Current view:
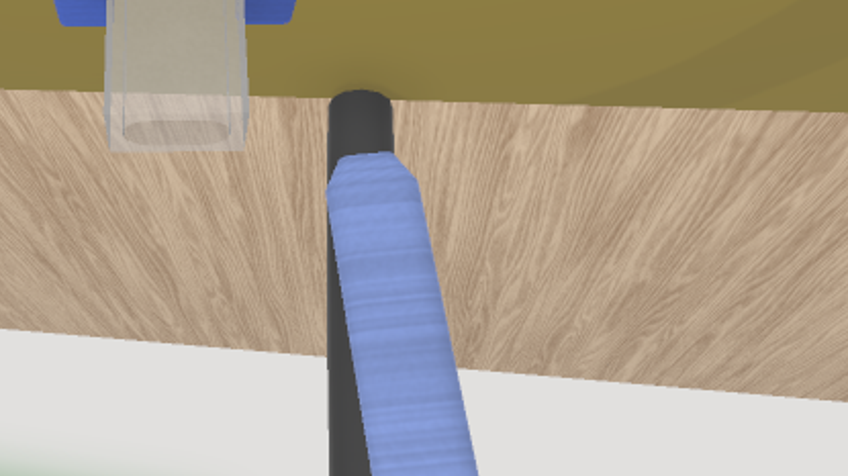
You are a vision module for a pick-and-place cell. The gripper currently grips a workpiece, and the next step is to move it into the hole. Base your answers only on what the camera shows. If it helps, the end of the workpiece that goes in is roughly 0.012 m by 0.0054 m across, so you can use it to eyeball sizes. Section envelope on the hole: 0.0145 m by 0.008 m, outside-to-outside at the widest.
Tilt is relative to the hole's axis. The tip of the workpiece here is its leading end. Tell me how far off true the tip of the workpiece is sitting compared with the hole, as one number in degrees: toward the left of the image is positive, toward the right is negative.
4°
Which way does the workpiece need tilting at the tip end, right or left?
Right
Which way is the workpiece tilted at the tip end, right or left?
Left
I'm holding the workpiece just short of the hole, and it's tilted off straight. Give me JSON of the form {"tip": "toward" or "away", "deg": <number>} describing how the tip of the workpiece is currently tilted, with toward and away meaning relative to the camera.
{"tip": "toward", "deg": 5}
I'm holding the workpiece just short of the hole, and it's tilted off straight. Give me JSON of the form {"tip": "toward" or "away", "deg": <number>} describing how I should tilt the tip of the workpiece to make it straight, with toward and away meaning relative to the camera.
{"tip": "away", "deg": 5}
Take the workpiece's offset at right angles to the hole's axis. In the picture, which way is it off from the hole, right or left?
right
